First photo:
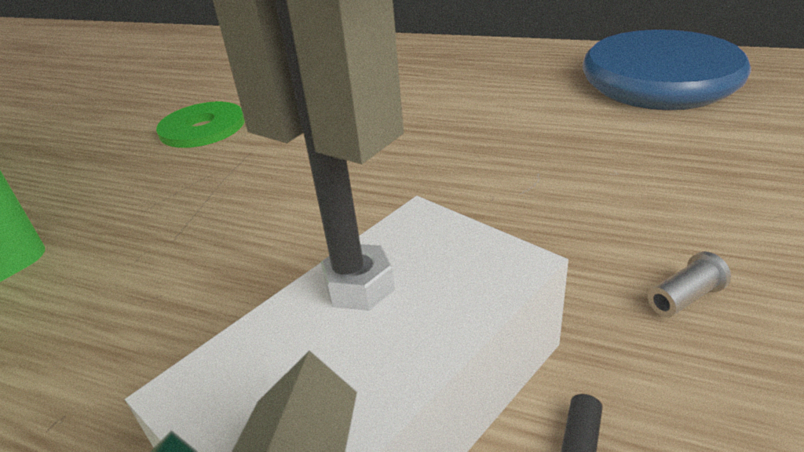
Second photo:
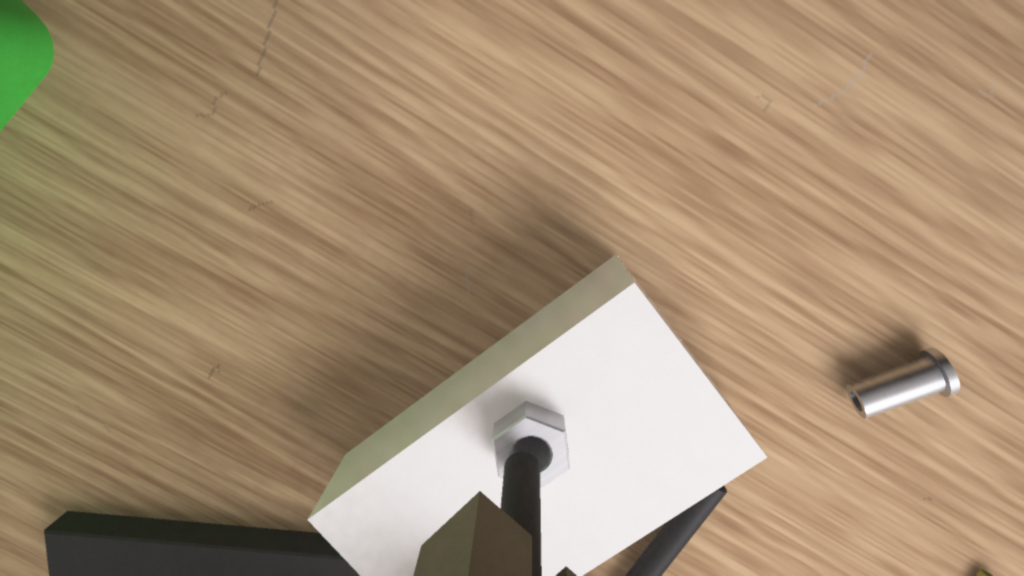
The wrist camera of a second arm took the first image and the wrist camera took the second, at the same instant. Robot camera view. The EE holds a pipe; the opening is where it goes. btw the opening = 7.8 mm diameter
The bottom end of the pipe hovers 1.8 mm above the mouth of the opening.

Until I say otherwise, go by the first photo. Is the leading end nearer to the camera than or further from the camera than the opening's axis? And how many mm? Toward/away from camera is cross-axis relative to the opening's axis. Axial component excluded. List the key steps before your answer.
The first photo: leading end at [347, 264], opening at [355, 263]
The second photo: leading end at [522, 468], opening at [531, 454]
Let g be the gap along the axis, d the offset away from the first photo's camera, and s the offset to the right in the first photo
s ≈ -1.8 mm
In the first photo it looks 0.2 mm out along the axis: 0.77 g + 0.63 d + 0.01 s = 0.2
In the second photo it looks 2.6 mm out along the axis: 0.48 g - 0.88 d - 0.02 s = 2.6
Solving: g = 1.8 mm, d = -1.9 mm
=> Nearer, 1.9 mm

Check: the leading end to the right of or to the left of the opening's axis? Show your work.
Leading end at [347, 264], opening at [355, 263]
Gap along the axis ≈ 1.8 mm
Pushed straight in, it lands at [348, 270]
Its miss has a component of 8.1 px to the left
Scale that way ≈ 4.45 px/mm
Offset = 8.1 / 4.45 = 1.8 mm
=> Left
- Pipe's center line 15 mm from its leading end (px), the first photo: [337, 208]
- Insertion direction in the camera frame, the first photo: [0.09, 0.80, 0.59]
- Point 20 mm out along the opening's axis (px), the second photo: [530, 512]
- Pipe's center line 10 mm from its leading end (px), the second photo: [521, 495]
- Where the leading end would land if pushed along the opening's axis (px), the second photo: [522, 463]

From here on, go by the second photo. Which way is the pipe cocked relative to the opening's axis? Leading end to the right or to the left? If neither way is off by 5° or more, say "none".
none

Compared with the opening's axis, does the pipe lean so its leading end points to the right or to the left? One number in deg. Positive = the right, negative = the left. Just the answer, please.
0
